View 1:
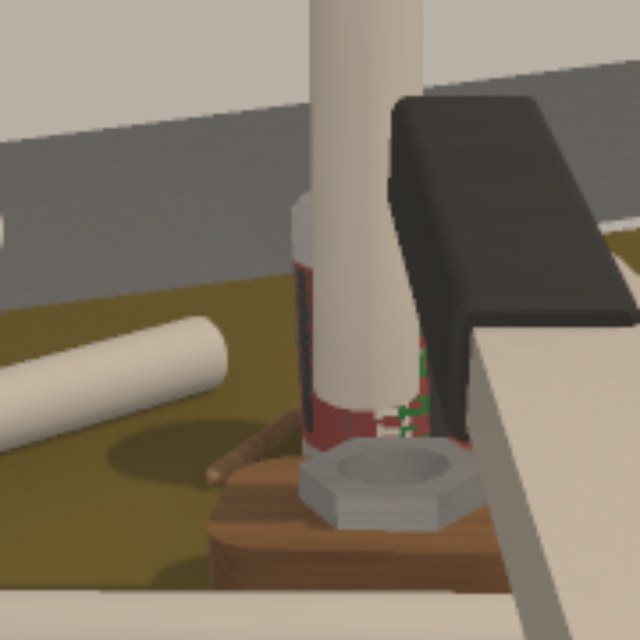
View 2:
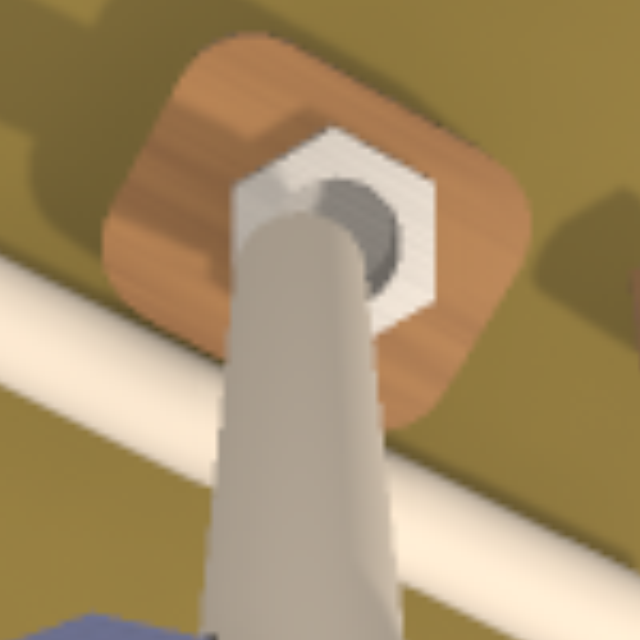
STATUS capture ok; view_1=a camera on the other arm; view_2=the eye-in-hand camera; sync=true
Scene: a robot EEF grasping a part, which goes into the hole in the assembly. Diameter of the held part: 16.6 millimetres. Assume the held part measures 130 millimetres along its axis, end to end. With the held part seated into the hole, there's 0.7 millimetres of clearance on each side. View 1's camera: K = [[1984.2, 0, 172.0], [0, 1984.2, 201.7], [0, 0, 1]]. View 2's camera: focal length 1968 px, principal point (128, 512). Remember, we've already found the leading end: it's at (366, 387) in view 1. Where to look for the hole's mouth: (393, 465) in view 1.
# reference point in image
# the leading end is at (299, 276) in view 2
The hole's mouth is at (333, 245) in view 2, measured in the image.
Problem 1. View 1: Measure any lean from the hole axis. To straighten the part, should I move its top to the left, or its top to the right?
Top to the left
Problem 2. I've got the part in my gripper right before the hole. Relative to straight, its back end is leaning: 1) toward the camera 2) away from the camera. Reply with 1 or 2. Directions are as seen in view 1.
1
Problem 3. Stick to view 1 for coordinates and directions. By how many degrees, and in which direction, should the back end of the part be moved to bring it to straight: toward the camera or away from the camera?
9°, away from the camera
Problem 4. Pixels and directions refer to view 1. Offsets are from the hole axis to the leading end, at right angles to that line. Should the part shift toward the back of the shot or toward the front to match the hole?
Toward the back
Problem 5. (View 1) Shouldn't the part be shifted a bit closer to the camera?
No
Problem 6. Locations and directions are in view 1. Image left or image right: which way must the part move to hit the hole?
Image right
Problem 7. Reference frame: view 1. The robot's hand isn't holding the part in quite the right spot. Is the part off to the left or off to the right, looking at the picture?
It's off to the left.
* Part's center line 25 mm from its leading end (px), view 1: (366, 238)
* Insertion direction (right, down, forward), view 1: [0.06, 0.98, 0.21]
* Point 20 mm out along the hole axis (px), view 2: (340, 266)
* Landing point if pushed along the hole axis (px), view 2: (296, 260)
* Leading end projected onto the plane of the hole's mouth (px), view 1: (370, 474)
